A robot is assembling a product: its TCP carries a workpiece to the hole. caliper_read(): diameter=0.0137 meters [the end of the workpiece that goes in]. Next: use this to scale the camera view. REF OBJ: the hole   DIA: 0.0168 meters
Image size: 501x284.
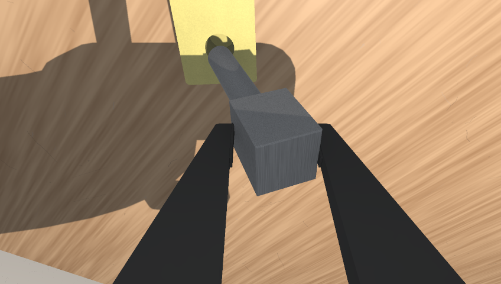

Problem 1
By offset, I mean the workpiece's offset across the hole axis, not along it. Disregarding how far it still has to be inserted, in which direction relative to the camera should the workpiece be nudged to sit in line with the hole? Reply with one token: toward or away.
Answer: toward

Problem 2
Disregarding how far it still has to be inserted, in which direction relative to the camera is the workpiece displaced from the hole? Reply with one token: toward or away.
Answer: away

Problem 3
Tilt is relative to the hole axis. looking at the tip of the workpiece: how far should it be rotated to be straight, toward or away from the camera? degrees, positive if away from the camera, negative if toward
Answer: -5°

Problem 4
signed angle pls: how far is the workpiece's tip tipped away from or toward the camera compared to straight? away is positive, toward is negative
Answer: +5°

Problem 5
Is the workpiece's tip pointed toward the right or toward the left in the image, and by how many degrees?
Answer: Toward the left, 19°

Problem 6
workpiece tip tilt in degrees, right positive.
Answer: -19

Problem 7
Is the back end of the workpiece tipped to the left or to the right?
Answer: right
